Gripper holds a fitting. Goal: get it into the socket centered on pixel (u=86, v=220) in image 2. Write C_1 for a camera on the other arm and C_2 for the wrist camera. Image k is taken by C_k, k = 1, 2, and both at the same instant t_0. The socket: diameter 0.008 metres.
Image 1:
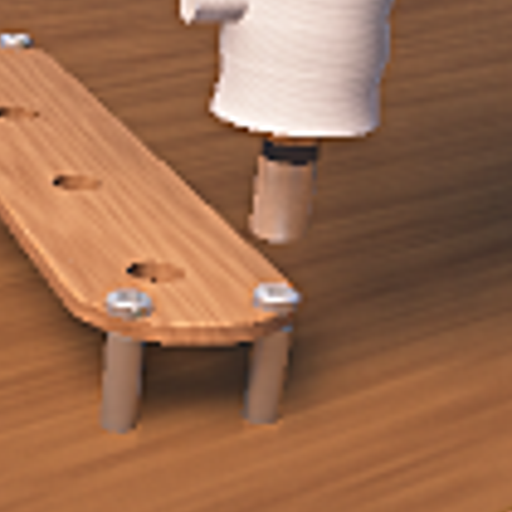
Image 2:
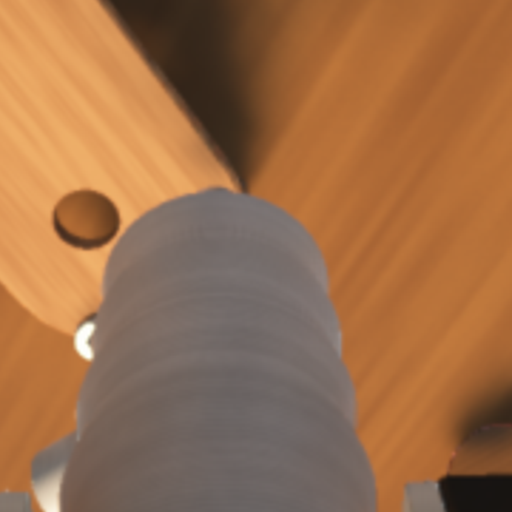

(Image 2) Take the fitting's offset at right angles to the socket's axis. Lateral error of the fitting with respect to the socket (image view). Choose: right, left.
Right

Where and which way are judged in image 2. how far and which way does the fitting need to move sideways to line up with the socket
14.3 mm left

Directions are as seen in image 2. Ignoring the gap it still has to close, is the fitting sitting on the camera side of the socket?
Yes
